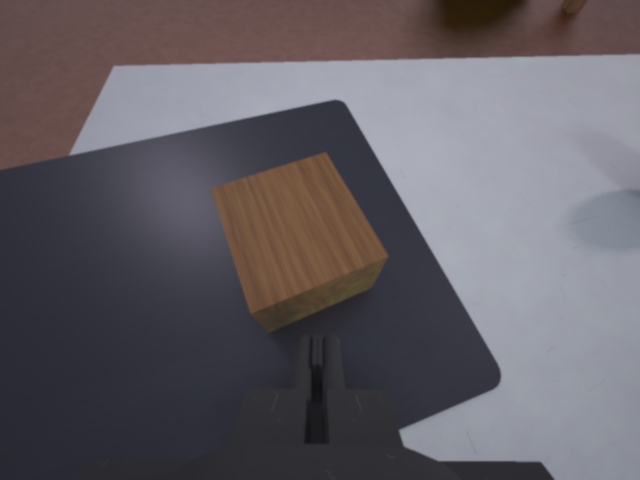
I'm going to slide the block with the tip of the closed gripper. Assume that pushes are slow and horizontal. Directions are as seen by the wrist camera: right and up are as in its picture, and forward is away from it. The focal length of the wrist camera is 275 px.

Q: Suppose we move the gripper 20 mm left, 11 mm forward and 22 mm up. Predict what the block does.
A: It slides, and turns clockwise by about 20° (seen from above).
